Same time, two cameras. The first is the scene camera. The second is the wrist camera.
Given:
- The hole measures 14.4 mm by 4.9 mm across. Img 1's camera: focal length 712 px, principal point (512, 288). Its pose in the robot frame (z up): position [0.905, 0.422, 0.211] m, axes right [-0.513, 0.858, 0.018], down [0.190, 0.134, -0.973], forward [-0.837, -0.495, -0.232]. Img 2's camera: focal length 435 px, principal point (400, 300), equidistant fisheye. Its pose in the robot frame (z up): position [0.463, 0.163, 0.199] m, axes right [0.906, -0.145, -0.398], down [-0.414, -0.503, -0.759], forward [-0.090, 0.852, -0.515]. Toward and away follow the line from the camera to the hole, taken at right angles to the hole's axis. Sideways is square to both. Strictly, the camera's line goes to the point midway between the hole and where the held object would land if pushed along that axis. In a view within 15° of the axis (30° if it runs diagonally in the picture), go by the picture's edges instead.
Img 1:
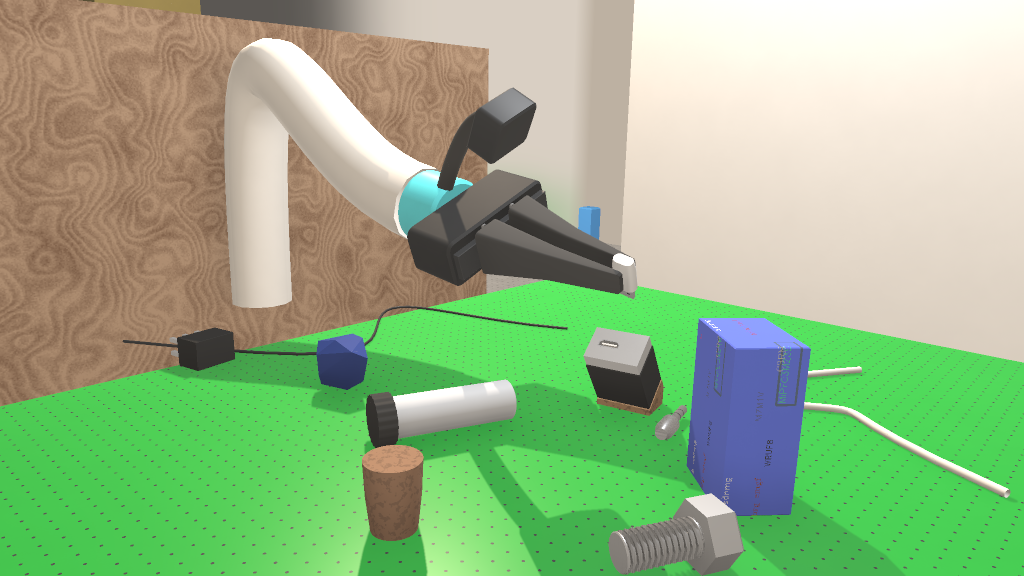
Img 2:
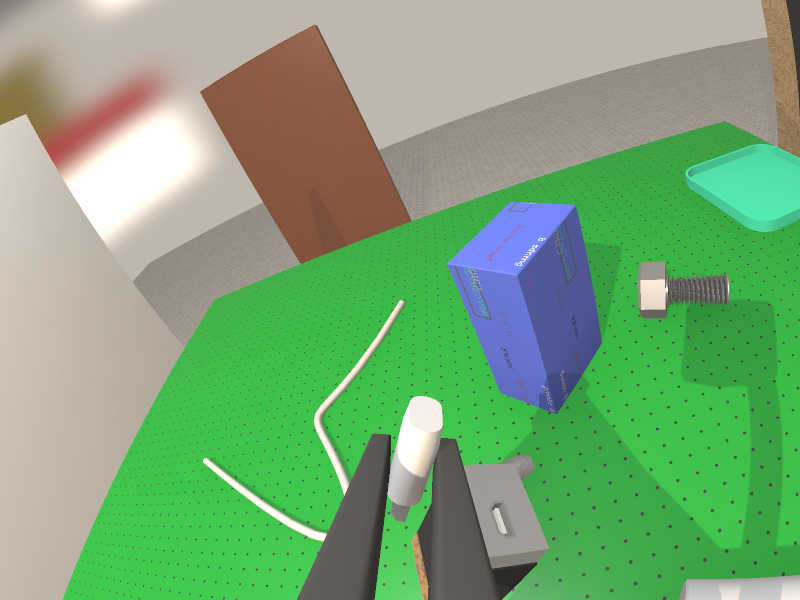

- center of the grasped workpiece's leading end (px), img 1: (626, 293)
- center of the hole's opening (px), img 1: (609, 343)
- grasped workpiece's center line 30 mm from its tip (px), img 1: (623, 266)
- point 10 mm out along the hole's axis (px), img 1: (606, 335)
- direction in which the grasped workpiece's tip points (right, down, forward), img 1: [0.19, 0.65, 0.73]
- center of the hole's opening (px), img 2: (501, 519)
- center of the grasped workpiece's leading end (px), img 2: (398, 504)
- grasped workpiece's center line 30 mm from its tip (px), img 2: (420, 432)
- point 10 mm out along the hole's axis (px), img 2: (512, 503)
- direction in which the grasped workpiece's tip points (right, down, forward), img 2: [-0.19, 0.91, 0.37]
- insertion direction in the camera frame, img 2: [-0.21, 0.86, 0.47]
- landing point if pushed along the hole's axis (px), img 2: (391, 521)
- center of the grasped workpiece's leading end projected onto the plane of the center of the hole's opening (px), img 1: (629, 303)
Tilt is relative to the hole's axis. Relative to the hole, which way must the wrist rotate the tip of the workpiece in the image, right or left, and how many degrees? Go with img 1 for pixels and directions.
Right, 6 degrees
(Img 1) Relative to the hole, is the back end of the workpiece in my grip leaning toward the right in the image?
Yes
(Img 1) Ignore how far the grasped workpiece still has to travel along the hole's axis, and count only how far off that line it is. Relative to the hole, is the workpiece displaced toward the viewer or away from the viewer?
Away from the viewer
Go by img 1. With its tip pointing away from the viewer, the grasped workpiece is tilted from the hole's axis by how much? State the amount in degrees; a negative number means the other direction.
3
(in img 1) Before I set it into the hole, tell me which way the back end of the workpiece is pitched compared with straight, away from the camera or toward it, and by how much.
Toward the camera by 3°
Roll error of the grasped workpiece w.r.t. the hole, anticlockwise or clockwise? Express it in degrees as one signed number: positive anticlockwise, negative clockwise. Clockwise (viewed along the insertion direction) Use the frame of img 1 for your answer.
-13
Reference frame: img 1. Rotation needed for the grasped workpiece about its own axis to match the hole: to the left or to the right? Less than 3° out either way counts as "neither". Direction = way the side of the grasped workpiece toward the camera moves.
right
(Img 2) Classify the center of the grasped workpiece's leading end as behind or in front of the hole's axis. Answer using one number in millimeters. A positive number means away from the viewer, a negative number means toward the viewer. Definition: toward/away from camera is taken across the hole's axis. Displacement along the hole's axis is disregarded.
-23
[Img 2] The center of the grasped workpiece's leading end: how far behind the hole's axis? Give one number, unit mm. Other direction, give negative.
-23
